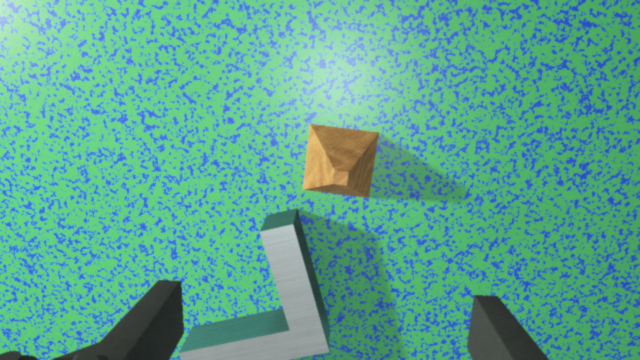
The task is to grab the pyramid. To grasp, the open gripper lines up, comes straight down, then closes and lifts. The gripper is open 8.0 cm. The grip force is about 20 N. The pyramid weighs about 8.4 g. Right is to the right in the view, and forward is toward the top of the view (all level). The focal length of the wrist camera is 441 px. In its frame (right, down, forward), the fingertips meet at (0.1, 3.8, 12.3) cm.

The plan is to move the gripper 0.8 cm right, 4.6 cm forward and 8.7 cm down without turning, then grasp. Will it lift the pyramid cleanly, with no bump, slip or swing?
No.
